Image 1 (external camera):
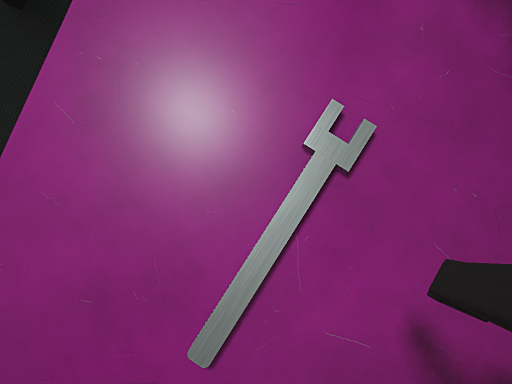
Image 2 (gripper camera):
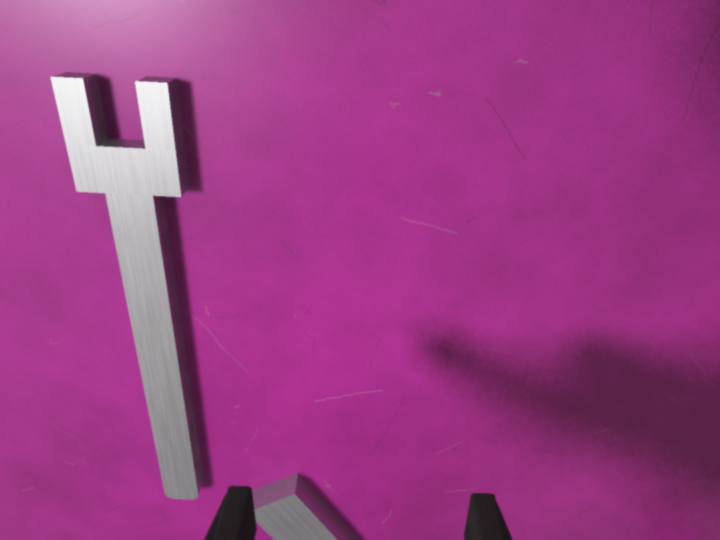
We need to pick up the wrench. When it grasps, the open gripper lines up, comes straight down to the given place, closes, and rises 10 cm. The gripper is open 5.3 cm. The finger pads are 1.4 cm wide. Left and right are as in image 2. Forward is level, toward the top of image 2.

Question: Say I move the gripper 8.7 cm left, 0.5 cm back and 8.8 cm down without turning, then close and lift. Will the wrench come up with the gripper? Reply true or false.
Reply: false

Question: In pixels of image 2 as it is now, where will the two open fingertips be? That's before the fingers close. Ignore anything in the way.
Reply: (81, 320) and (213, 323)
